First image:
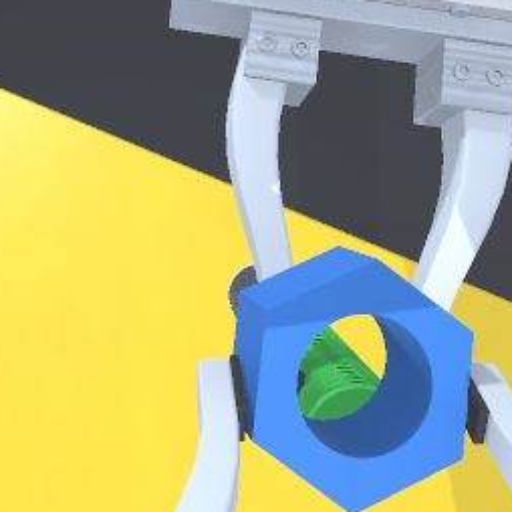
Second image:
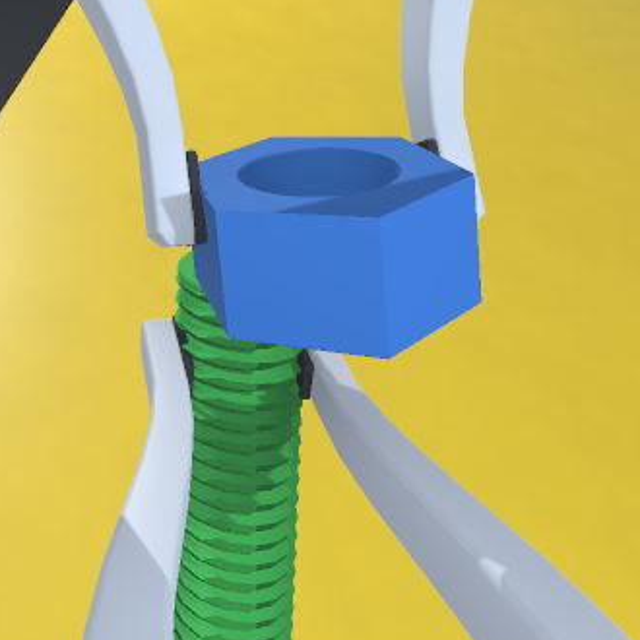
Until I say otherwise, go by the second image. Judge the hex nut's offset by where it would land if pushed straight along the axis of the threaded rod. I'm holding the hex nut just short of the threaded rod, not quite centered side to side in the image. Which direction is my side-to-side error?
Rightward.
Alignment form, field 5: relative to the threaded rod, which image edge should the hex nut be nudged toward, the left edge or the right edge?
Left edge
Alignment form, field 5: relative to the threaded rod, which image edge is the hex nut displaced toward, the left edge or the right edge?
Right edge
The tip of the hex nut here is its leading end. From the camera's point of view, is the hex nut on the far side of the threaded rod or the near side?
The near side
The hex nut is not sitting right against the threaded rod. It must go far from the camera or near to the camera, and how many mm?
Far from the camera, by 12.8 mm.
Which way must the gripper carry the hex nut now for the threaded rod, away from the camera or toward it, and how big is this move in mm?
Away from the camera, 12.8 mm.
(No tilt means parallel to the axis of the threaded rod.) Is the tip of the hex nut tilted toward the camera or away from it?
away
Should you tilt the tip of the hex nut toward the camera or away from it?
toward
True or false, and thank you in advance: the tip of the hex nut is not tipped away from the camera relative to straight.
False
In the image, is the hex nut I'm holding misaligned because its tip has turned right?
Yes
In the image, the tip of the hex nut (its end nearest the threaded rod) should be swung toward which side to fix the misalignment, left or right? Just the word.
left
